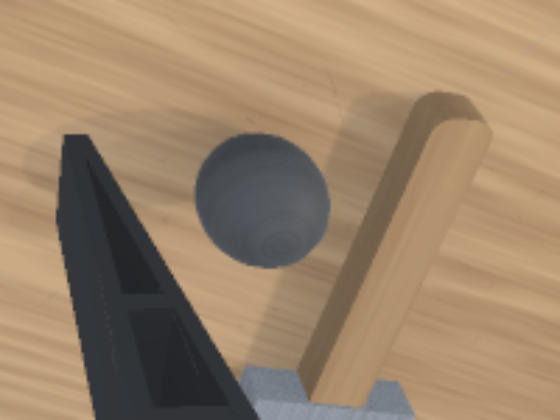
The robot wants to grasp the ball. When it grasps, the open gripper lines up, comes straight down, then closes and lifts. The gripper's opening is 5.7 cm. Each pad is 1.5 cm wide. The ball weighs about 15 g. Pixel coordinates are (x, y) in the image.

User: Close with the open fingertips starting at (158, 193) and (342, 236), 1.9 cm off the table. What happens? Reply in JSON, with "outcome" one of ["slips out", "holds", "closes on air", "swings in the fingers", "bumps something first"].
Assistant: {"outcome": "holds"}
